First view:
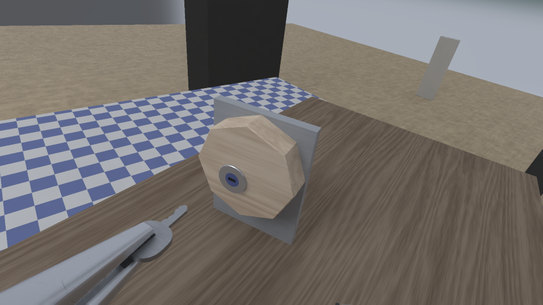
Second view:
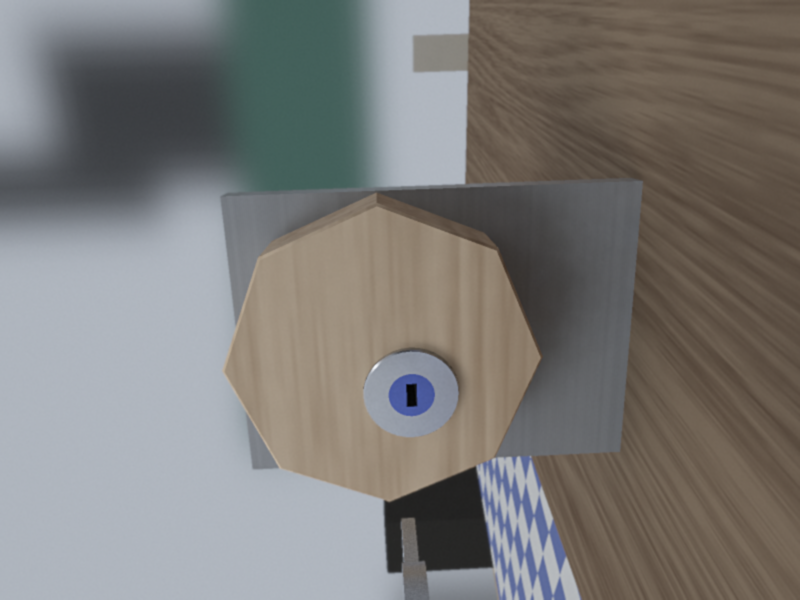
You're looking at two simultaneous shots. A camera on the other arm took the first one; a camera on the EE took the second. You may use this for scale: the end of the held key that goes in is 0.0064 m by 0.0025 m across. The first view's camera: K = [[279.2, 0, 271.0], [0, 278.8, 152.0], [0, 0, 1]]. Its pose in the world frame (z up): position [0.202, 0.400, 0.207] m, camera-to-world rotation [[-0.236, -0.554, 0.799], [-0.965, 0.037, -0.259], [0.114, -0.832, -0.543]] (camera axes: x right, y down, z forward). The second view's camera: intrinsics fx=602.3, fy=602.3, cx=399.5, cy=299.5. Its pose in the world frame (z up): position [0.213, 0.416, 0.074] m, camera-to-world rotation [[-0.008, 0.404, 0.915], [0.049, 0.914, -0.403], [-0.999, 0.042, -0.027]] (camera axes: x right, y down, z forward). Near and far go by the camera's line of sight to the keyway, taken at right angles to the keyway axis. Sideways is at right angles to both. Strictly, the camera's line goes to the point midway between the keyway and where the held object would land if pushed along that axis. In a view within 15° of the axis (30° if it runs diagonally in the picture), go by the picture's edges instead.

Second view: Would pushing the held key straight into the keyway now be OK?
No. Move the held key 3.8 mm to the right and 6.2 mm nearer to the camera. Then guide it straight in.
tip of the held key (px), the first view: [186, 206]
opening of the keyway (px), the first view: [231, 179]
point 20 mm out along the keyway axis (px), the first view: [216, 194]
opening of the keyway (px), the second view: [411, 395]
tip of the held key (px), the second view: [407, 522]
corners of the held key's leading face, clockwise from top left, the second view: [401, 518], [413, 517], [414, 526], [401, 526]
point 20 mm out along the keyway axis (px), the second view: [416, 432]
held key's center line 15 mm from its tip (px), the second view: [412, 577]
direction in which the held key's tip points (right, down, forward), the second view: [-0.04, -0.29, 0.96]
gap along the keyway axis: 43.8 mm
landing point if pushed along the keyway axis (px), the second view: [399, 417]
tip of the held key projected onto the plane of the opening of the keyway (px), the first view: [225, 173]

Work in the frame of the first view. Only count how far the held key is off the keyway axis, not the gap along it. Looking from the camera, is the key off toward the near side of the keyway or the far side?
Far side

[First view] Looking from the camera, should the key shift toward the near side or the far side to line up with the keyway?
Near side
